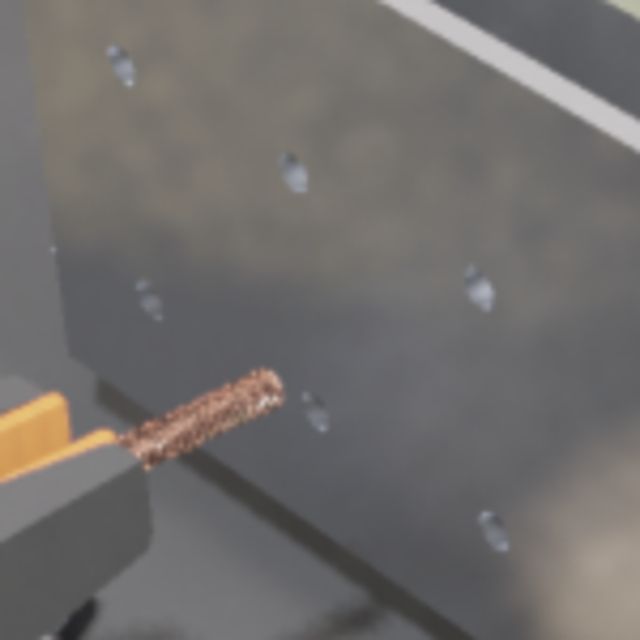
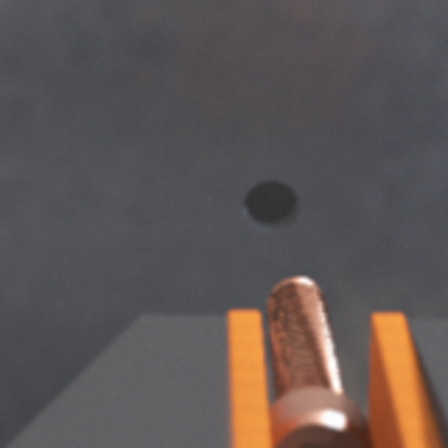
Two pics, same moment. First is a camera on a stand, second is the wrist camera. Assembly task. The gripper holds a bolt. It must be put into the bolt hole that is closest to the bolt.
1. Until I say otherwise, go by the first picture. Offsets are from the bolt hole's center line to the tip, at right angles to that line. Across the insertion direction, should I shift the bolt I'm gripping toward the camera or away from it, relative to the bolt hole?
I should shift it away from the camera.
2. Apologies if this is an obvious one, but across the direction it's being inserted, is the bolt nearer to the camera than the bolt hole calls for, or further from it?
nearer
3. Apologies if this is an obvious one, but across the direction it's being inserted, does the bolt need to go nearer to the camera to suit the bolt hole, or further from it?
further
